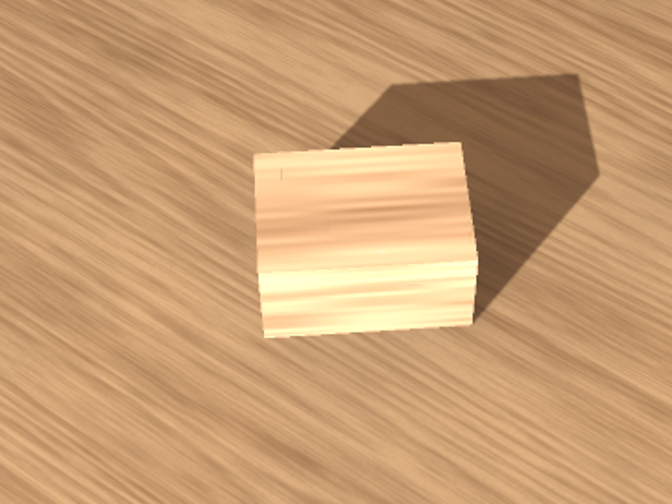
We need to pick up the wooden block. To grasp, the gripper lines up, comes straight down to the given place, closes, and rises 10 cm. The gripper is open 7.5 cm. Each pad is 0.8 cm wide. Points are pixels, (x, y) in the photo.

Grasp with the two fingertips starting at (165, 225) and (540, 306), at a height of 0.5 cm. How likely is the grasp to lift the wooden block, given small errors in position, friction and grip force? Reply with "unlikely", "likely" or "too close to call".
likely
